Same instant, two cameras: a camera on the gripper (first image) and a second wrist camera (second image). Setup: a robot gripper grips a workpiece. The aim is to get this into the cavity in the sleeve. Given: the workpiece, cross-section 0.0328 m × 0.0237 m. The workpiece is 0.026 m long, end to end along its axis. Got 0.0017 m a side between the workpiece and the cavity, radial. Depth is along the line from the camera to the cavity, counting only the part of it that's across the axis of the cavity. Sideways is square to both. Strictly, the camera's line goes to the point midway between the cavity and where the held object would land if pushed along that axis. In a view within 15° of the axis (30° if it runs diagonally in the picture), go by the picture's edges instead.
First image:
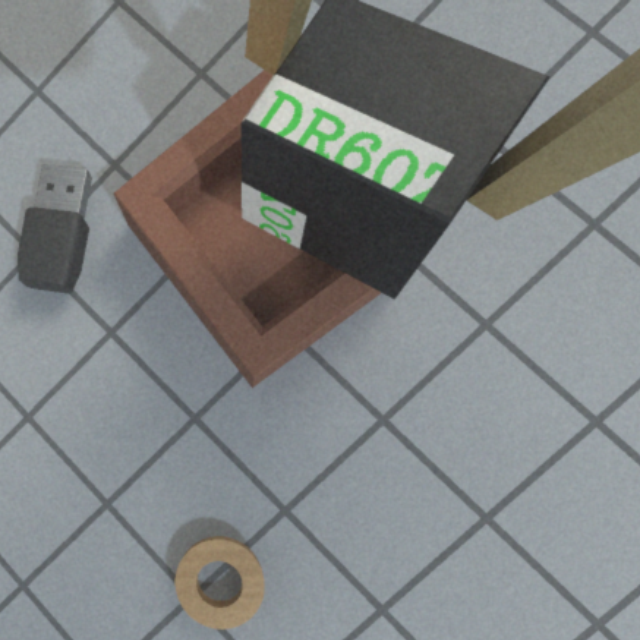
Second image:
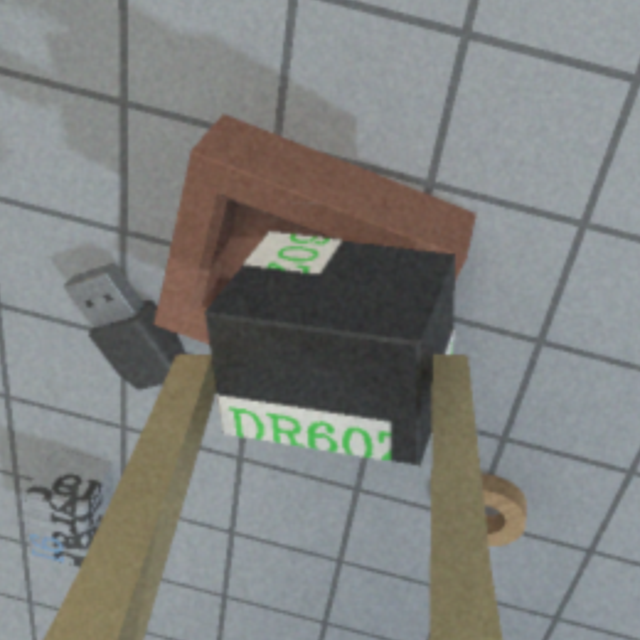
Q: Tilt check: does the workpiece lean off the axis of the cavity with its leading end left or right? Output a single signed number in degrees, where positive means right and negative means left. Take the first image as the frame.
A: 2

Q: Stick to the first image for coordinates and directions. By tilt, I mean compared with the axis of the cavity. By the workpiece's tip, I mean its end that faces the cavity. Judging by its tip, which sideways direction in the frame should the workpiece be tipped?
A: Left

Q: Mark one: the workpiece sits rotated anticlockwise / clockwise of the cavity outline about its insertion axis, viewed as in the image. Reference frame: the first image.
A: anticlockwise

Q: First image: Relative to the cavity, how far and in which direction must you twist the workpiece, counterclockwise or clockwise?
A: Twist it 20° clockwise.

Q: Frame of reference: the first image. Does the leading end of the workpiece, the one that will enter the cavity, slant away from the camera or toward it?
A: toward

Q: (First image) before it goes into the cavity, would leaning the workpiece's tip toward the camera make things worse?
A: yes

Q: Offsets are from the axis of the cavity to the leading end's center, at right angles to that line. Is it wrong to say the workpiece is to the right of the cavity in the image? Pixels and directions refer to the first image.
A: No
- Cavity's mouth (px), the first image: (263, 218)
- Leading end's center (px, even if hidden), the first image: (350, 207)
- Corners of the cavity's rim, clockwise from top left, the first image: (162, 195), (264, 113), (372, 242), (262, 324)
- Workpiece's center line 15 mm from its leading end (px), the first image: (369, 153)
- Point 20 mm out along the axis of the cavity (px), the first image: (270, 163)
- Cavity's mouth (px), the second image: (300, 294)
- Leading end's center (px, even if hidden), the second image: (364, 299)
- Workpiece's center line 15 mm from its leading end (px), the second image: (337, 348)
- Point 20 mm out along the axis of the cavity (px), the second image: (267, 362)
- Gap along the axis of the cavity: 8.1 mm
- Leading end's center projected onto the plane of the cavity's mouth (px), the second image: (373, 273)
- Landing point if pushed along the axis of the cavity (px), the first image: (341, 226)

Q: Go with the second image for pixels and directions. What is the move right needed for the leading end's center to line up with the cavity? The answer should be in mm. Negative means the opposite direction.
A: -11.1
